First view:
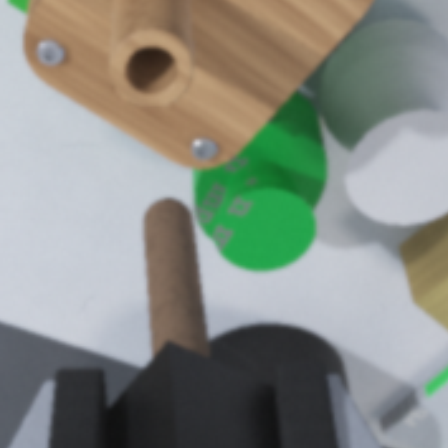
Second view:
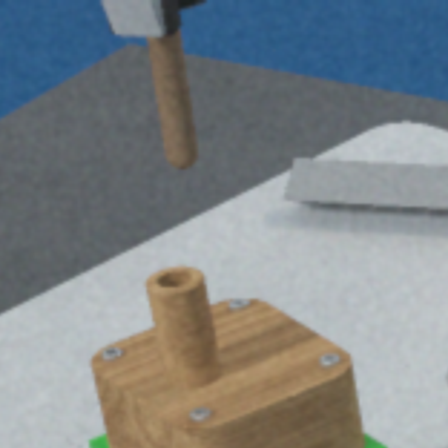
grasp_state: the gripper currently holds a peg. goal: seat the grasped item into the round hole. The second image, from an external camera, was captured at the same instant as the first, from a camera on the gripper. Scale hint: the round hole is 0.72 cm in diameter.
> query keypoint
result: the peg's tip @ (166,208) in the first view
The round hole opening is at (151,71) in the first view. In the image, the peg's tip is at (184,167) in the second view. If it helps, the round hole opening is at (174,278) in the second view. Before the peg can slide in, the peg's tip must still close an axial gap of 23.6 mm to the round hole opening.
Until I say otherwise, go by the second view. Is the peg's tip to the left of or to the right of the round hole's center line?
Right
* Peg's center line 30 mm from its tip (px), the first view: (183,378)
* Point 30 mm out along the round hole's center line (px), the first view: (150,200)
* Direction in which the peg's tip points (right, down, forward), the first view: [-0.02, -0.72, 0.69]
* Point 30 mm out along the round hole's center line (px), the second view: (146,140)
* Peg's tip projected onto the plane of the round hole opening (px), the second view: (205,276)
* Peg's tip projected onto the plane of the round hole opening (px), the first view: (165,108)
